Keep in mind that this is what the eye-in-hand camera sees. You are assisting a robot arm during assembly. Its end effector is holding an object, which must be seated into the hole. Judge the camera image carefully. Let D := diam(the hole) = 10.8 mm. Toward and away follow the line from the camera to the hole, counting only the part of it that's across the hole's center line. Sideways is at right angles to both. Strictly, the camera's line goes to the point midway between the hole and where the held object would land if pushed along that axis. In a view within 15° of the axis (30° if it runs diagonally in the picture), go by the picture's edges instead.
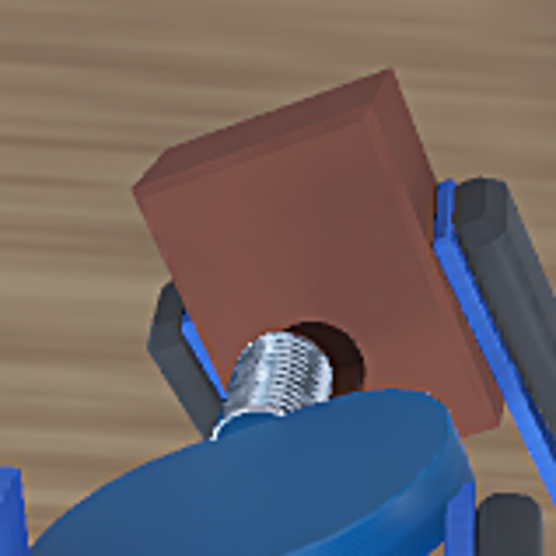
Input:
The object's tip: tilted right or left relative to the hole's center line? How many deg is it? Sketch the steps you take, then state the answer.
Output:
Tip at (284, 374)
30 mm back along its center line: (243, 516)
If it were straight, that would be at (216, 513)
The difference has a component of 25.9 px right
At about 11.6 px/mm, that's 25.9 / 11.6 = 2.2 mm
Its rear end leans asin(2.2 / 30) = 4° that way, so its tip points left
=> left, 4 degrees

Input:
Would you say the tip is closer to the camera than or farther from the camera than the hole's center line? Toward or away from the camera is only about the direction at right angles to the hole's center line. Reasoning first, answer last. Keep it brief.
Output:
Tip at (284, 374), hole at (315, 369)
Gap along the axis ≈ 11.5 mm
Pushed straight in, it lands at (305, 331)
Its miss has a component of 30.1 px closer to the camera
Scale that way ≈ 8.35 px/mm
Offset = 30.1 / 8.35 = 3.6 mm
=> closer

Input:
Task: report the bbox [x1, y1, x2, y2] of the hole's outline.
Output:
[266, 322, 364, 414]

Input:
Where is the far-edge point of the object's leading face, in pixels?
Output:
(266, 412)

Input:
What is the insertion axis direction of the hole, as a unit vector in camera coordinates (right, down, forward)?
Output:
[0.12, -0.47, 0.88]

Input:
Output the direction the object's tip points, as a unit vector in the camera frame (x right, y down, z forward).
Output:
[0.04, -0.48, 0.88]

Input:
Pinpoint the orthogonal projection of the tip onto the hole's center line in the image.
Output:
(295, 413)
